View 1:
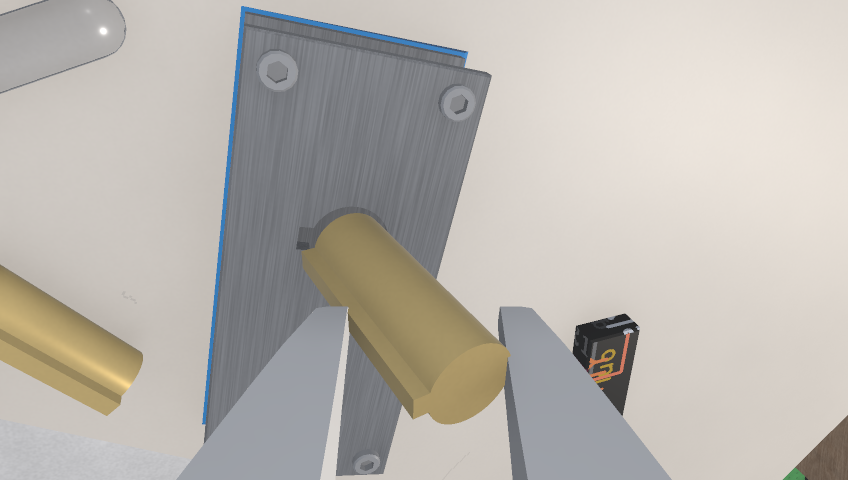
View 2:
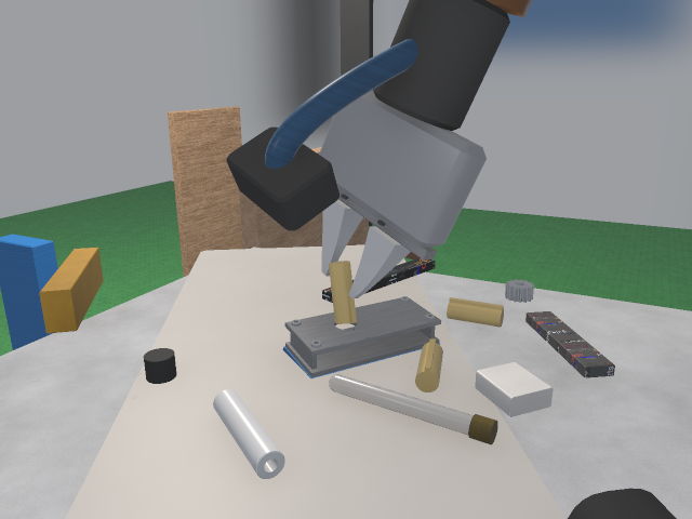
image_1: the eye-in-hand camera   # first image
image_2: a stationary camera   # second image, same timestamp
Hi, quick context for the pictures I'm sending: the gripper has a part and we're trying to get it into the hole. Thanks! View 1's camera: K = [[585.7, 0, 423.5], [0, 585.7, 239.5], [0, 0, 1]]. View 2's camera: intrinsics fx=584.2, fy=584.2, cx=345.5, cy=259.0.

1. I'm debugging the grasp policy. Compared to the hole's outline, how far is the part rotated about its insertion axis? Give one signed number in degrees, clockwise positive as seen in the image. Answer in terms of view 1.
-13°

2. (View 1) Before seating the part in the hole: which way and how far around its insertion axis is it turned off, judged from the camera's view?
counterclockwise 13°

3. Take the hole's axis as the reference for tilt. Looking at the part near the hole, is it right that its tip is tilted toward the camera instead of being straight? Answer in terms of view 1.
Yes

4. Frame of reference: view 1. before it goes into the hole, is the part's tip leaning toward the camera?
yes

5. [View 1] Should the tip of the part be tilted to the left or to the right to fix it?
The tip should be tilted to the right.
